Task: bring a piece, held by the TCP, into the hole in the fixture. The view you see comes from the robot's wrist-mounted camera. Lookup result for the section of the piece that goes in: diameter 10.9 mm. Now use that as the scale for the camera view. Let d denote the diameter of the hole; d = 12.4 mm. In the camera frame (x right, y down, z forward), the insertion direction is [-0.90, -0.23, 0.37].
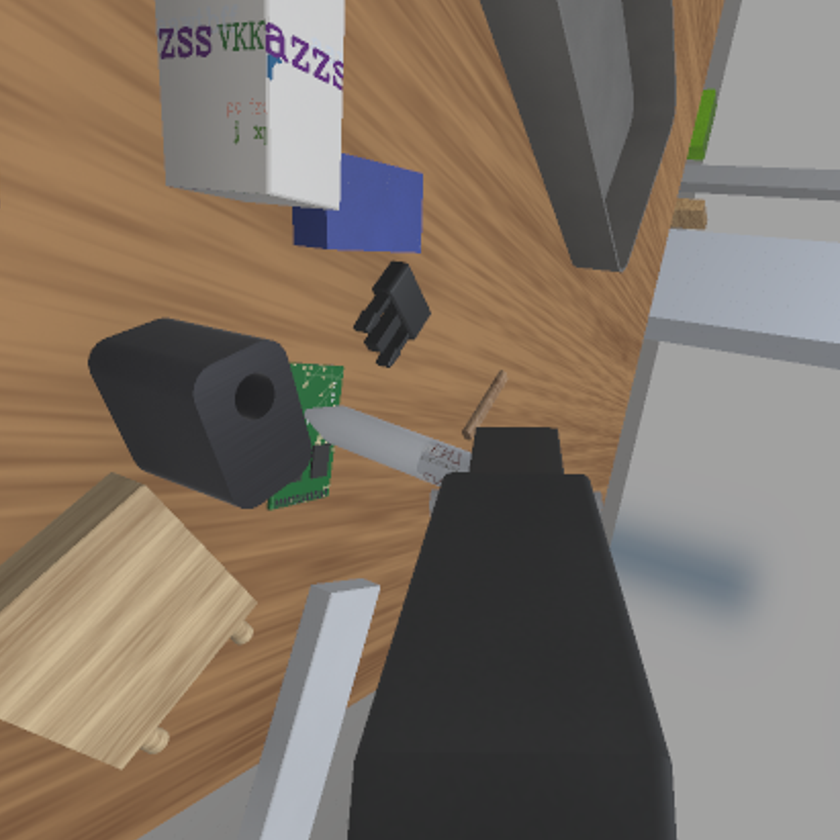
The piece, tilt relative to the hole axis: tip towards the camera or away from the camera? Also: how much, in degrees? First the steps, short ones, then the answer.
If it were straight, the piece would be seen about 47° from end-on
It's seen about 55° from end-on
Its rear end leans 55 - 47 = 8° away from the camera, so its tip points towards the camera
So: towards, 8 degrees

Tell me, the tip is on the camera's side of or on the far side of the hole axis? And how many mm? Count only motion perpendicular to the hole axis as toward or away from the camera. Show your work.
Tip at [307, 413], hole at [255, 396]
Gap along the axis ≈ 6.0 mm
Pushed straight in, it lands at [291, 408]
Its miss has a component of 37.7 px away from the camera
Scale that way ≈ 2.9 px/mm
Offset = 37.7 / 2.9 = 13.0 mm
So: far side, 13.0 mm

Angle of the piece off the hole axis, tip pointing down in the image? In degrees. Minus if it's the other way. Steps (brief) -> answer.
Tip at [307, 413]
30 mm back along its center line: [400, 448]
If it were straight, that would be at [395, 437]
The difference has a component of 9.8 px down in the image
At about 3.84 px/mm, that's 9.8 / 3.84 = 2.6 mm
Its rear end leans asin(2.6 / 30) = 5° that way, so its tip points up in the image
So: -5

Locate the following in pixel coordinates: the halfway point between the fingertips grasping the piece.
[516, 483]

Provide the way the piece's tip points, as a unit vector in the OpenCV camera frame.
[-0.91, -0.33, 0.25]

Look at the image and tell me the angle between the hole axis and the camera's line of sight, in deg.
42 degrees

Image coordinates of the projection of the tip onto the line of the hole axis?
[272, 401]
